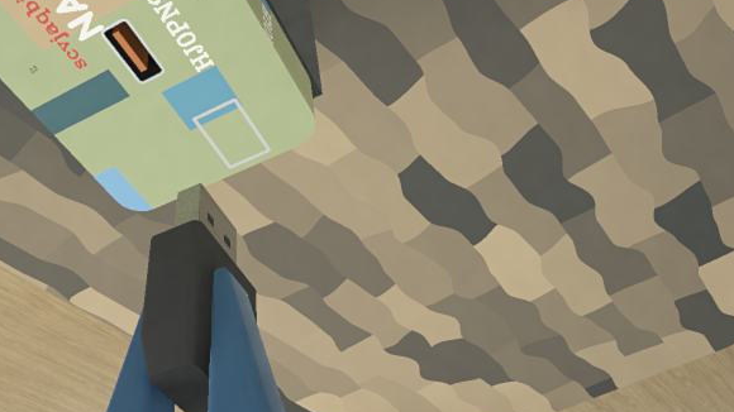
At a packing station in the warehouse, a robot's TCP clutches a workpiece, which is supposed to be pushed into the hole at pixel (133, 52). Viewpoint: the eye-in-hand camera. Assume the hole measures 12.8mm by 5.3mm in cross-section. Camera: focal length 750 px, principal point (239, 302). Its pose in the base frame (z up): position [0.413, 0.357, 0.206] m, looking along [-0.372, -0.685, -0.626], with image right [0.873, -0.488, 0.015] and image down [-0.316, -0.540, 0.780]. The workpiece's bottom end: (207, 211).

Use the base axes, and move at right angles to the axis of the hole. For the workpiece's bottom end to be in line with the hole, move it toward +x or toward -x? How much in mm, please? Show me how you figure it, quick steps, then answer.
Move to the right ≈ -15.1 mm, along [0.80, -0.60, 0.00]
Move away from the viewer ≈ -1.8 mm, along [-0.60, -0.80, 0.00]
x: -15.1 × 0.8 + -1.8 × -0.6 = -11.0 mm
Answer: -x, 11.0 mm
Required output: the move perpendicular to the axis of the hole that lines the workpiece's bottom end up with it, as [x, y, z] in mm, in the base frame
[-11.1, 10.4, 0.0]
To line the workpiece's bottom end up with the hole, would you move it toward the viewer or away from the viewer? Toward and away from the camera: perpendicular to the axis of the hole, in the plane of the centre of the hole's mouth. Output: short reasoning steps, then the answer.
Tip at (207, 211), hole at (133, 52)
Gap along the axis ≈ 40.4 mm
Pushed straight in, it lands at (210, 68)
Its miss has a component of 7.8 px away from the viewer
Scale that way ≈ 4.44 px/mm
Offset = 7.8 / 4.44 = 1.8 mm
Answer: Toward
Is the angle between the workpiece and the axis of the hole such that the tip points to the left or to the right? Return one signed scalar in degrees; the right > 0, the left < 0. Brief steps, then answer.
Tip at (207, 211)
30 mm back along its center line: (201, 358)
If it were straight, that would be at (205, 362)
The difference has a component of 4.4 px to the left
At about 7.17 px/mm, that's 4.4 / 7.17 = 0.6 mm
Its rear end leans asin(0.6 / 30) = 1° that way, so its tip points to the right
Answer: 1
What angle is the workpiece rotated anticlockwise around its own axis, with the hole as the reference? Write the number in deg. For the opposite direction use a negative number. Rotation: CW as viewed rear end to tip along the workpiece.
-1
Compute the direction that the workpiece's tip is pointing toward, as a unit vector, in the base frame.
[0.00, -0.03, -1.00]
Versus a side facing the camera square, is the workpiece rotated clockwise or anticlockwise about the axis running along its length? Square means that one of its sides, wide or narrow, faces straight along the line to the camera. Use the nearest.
Anticlockwise
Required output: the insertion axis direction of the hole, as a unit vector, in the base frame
[0.00, 0.00, -1.00]
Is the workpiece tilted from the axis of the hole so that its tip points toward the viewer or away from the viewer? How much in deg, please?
Away, 1 deg
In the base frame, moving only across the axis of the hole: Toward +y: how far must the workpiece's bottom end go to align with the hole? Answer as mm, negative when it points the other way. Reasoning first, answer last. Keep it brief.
Move to the right ≈ -15.1 mm, along [0.80, -0.60, 0.00]
Move away from the viewer ≈ -1.8 mm, along [-0.60, -0.80, 0.00]
y: -15.1 × -0.6 + -1.8 × -0.8 = 10.5 mm
Answer: 10.5
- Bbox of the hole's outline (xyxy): [102, 19, 163, 82]
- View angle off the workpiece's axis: 43 deg
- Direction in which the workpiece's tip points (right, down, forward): [0.00, -0.76, 0.65]
